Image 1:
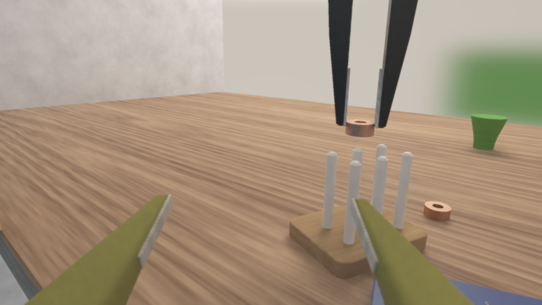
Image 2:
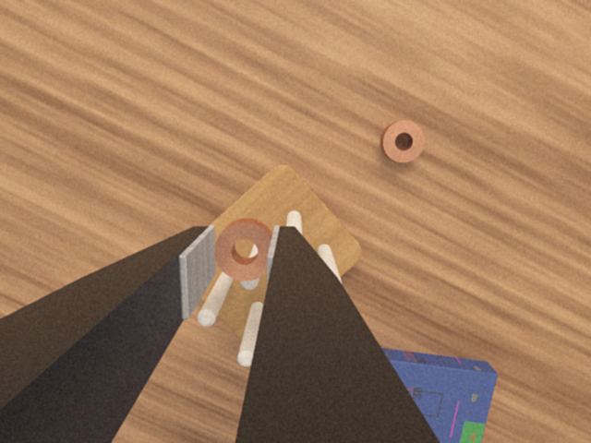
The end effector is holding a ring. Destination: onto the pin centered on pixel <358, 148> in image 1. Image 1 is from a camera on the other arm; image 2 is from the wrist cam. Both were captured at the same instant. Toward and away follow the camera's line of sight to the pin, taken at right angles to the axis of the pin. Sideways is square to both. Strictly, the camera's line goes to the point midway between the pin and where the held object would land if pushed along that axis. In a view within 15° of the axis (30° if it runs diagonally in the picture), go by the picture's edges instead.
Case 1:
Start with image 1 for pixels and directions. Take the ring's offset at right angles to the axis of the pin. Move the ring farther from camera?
No
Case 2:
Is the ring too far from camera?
Yes
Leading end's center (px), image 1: [359, 134]
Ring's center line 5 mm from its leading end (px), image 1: [360, 127]
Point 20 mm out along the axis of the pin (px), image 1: [360, 120]
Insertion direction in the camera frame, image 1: [-0.01, 0.96, 0.27]
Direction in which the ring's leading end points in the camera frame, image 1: [-0.01, 0.96, 0.27]
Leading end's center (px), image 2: [247, 245]
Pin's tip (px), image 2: [248, 282]
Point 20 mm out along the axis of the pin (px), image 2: [242, 300]
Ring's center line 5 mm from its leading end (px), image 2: [245, 249]
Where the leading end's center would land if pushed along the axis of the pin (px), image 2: [249, 241]
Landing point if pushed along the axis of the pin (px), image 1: [358, 143]
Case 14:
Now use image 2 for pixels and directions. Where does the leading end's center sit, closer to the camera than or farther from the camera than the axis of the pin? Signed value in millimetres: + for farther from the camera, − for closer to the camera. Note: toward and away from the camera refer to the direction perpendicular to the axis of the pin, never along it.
-15
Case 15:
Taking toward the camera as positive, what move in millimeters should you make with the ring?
-15 mm
